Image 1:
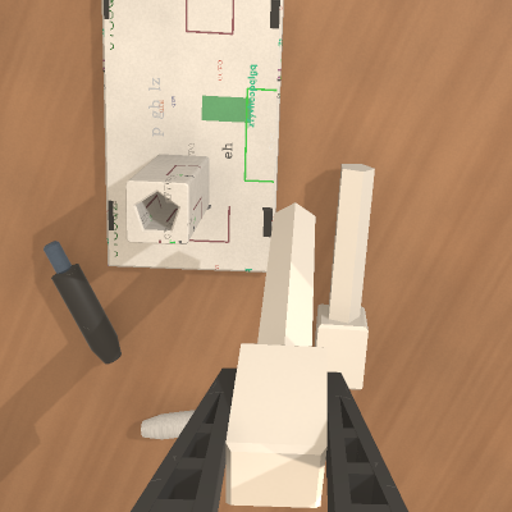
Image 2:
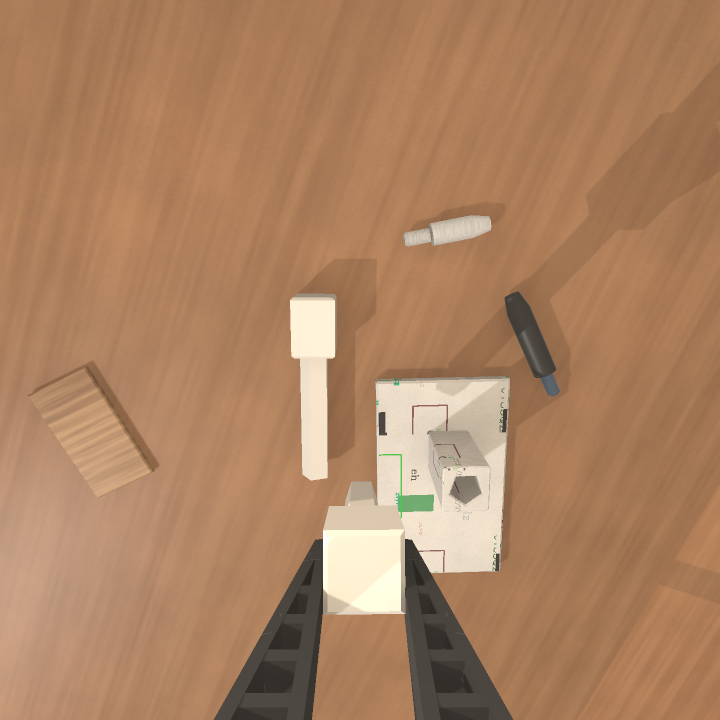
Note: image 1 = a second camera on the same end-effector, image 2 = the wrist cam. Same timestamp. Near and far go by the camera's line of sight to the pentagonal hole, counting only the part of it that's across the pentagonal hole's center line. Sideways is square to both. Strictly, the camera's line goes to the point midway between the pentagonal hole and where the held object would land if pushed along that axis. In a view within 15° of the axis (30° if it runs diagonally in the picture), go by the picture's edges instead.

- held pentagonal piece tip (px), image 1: [294, 220]
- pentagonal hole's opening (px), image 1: [156, 213]
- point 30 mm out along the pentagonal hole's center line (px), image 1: [125, 252]
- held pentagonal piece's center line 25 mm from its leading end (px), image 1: [289, 279]
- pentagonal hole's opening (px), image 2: [466, 489]
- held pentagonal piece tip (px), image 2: [361, 495]
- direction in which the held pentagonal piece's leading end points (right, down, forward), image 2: [-0.01, 0.07, 1.00]
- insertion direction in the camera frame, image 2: [-0.02, -0.23, 0.97]
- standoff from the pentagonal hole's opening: 1.6 mm
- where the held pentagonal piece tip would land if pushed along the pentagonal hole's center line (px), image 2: [361, 493]
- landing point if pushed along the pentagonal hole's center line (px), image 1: [294, 218]
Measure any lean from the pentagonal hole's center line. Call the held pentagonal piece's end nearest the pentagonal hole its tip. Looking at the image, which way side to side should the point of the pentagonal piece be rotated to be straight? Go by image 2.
Right
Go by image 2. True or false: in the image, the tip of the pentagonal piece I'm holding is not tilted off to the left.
False
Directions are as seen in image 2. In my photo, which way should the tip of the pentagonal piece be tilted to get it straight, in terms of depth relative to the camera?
Toward the camera
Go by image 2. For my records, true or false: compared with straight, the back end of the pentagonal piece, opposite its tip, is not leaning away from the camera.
True
